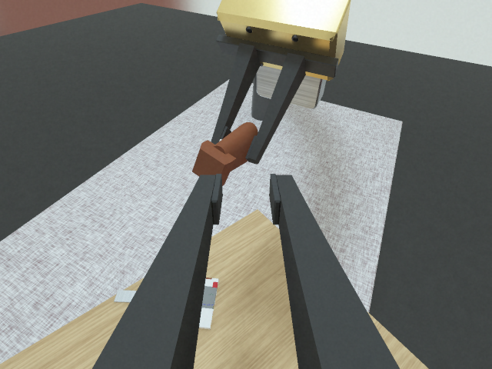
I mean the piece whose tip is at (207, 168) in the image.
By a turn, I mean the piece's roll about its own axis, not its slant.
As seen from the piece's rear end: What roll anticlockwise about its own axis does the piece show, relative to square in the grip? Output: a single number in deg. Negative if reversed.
+15
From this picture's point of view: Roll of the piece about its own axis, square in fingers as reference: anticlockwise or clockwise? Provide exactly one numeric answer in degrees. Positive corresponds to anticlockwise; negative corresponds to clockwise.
-15
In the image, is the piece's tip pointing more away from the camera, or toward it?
toward
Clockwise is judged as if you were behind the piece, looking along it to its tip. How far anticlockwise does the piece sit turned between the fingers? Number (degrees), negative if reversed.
+15
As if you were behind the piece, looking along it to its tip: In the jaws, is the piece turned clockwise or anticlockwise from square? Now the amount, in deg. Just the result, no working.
anticlockwise, 15 degrees
